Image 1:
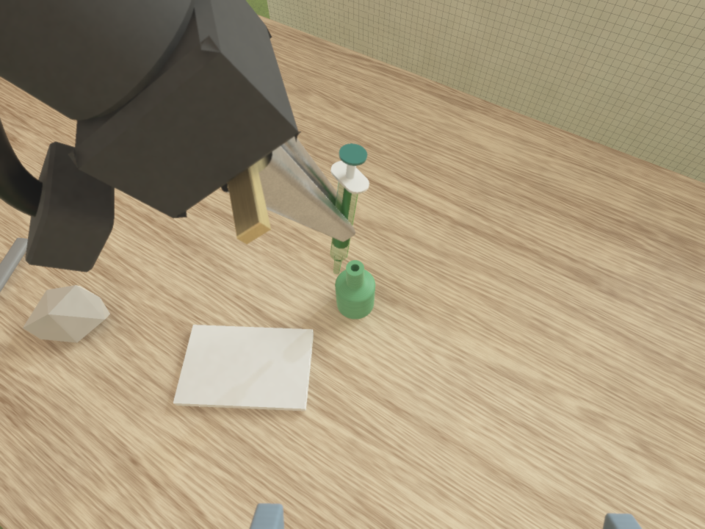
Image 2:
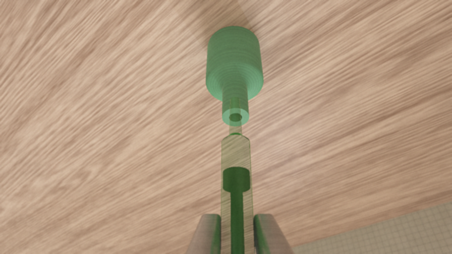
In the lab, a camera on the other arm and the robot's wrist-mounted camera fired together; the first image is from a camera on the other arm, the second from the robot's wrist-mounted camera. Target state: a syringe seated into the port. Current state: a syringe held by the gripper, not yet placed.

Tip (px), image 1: (336, 271)
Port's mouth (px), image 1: (355, 267)
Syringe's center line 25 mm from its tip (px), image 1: (339, 251)
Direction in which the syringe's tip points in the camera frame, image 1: [-0.11, 0.53, 0.84]
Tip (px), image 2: (234, 99)
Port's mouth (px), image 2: (235, 117)
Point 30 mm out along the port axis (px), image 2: (237, 171)
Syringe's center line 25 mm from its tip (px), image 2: (235, 149)
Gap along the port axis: 1.8 mm
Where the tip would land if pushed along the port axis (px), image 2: (234, 96)
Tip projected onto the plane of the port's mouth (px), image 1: (336, 273)

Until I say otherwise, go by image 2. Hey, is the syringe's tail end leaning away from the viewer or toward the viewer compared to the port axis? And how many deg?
7° away

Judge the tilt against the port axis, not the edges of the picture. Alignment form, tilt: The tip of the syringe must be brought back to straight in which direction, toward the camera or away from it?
The tip must be brought back 7° away from the camera.

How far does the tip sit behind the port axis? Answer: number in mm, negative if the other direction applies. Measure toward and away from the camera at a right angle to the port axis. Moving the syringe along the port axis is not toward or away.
-13.4

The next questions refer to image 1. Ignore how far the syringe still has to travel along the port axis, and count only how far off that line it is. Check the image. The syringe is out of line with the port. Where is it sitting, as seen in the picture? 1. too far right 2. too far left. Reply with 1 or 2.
2

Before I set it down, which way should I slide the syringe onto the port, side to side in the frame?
Right

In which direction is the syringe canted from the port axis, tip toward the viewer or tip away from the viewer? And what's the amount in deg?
1° toward
